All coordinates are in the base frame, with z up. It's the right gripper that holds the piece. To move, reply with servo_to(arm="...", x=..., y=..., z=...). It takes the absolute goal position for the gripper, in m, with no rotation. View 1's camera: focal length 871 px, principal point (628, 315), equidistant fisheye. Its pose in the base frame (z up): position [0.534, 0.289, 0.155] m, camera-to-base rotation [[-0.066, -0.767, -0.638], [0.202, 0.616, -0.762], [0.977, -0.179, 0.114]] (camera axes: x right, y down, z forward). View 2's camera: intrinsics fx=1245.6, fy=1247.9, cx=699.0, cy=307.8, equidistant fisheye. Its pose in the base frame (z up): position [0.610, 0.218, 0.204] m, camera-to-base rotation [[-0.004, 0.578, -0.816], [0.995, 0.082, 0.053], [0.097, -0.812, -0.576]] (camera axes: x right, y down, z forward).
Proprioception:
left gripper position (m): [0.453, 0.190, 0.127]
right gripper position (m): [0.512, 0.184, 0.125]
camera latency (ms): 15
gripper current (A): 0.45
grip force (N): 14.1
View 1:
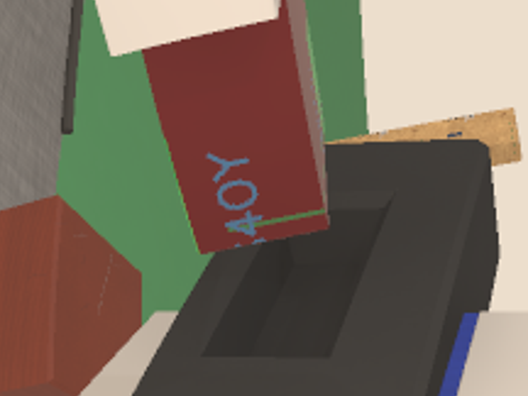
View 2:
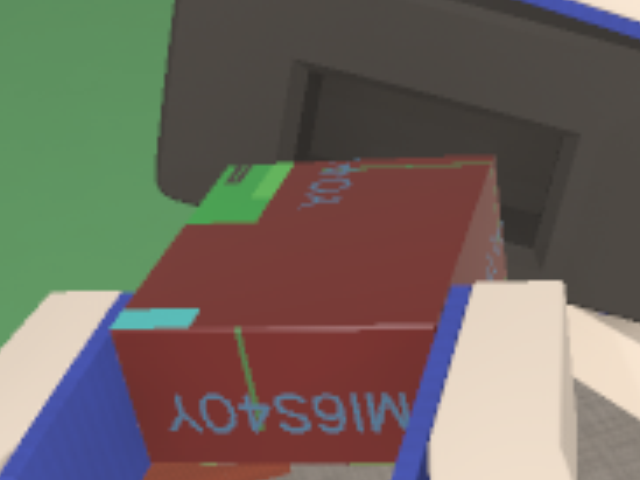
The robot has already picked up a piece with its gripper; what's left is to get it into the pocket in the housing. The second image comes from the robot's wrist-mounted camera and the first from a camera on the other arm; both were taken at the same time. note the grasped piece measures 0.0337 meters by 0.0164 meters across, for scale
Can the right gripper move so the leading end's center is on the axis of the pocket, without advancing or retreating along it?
servo_to(arm="right", x=0.512, y=0.188, z=0.127)
